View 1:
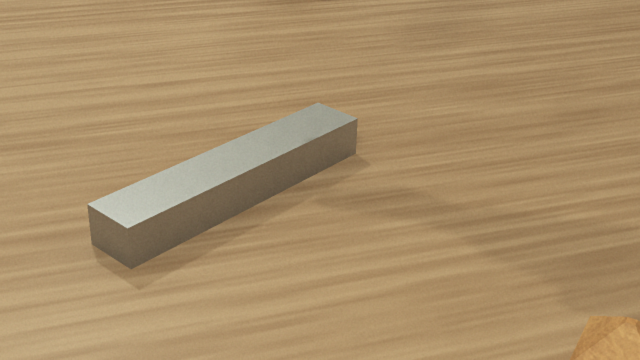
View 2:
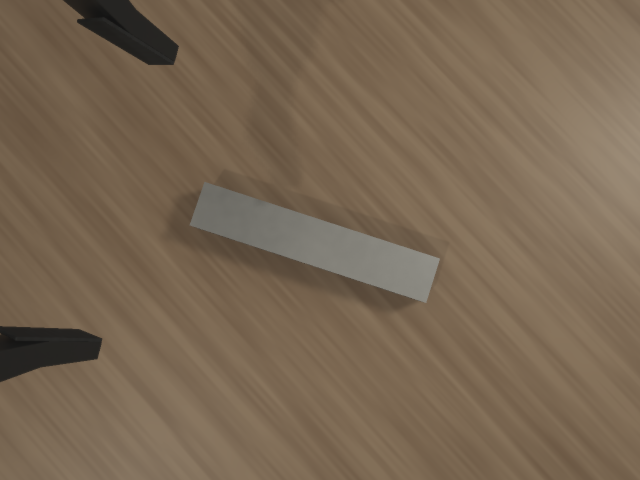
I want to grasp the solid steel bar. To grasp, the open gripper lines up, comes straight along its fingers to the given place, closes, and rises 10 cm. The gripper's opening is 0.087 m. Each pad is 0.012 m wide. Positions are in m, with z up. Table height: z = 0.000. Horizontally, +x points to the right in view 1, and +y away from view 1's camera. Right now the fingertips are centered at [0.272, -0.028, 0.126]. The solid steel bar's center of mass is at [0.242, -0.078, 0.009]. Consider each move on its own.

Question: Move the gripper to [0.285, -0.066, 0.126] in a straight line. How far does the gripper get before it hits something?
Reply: All the way

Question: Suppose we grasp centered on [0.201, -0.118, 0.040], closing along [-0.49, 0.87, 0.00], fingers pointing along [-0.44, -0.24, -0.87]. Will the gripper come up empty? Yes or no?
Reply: Yes

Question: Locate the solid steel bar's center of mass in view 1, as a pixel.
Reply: [235, 176]

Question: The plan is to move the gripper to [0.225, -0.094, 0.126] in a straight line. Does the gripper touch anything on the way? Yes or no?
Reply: No

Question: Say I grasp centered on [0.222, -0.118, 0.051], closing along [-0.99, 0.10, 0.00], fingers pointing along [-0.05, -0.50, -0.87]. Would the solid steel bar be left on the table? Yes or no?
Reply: Yes

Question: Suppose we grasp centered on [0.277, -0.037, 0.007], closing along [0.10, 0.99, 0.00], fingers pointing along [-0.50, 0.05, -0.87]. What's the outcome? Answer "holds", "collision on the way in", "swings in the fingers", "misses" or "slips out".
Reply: slips out
